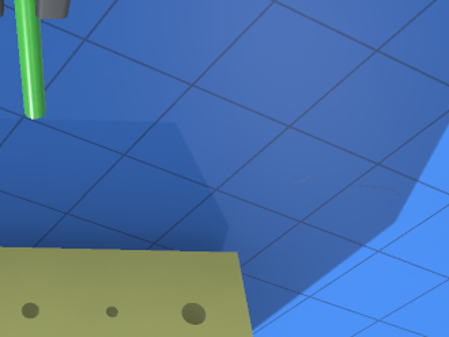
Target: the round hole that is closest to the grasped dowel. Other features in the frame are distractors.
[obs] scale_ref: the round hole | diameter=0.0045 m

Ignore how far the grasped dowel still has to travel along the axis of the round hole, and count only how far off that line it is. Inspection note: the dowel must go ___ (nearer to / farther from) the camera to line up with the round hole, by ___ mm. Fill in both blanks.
Nearer to, 0.8 mm
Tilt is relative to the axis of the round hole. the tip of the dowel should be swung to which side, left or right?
left
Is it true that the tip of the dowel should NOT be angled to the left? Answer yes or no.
no
